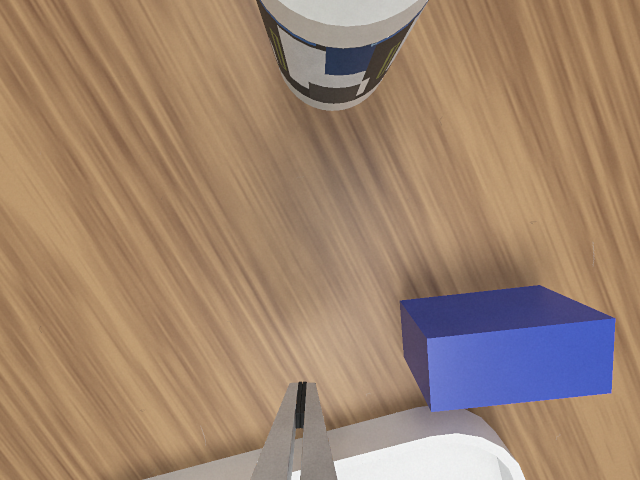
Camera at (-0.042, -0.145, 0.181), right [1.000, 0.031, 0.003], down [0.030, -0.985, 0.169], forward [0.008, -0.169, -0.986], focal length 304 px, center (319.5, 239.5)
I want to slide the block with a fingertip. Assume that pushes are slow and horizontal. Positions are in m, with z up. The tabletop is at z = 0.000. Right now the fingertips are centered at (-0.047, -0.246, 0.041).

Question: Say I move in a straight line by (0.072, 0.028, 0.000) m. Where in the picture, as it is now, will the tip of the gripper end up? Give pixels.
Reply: (448, 340)

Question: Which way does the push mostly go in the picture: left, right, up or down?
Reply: right

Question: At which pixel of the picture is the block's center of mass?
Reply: (492, 340)

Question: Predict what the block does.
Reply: It slides, and turns clockwise by about 10° (seen from above).

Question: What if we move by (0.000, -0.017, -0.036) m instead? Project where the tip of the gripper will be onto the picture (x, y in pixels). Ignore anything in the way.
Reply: (305, 375)

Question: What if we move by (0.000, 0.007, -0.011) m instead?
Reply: (304, 362)

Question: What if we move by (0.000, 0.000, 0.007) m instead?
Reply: (302, 397)

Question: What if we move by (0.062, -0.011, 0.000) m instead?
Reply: (421, 409)
